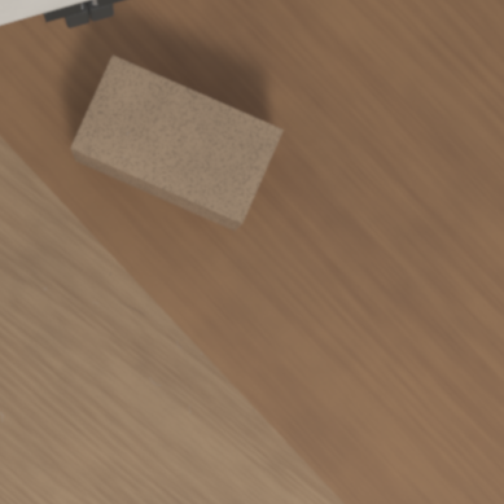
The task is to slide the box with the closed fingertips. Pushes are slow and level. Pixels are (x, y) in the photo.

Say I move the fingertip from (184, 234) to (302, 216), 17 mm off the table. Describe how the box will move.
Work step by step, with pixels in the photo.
In the photo, it goes mostly right.
The center of mass is at (175, 146).
The push's line passes below the center of mass.
Pushing right, below the center of mass, turns it counterclockwise.
Answer: It slides, and turns counterclockwise by about 15° (seen from above).
